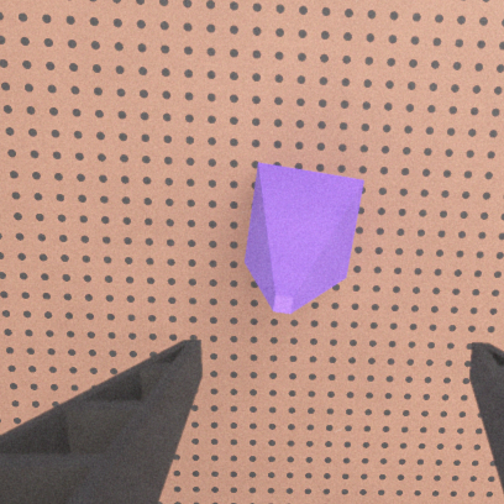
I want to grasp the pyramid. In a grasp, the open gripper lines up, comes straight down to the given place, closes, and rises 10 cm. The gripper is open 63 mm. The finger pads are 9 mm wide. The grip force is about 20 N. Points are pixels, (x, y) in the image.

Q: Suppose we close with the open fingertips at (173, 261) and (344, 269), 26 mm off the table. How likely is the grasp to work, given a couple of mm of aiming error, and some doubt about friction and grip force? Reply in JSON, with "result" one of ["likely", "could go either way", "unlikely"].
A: {"result": "likely"}
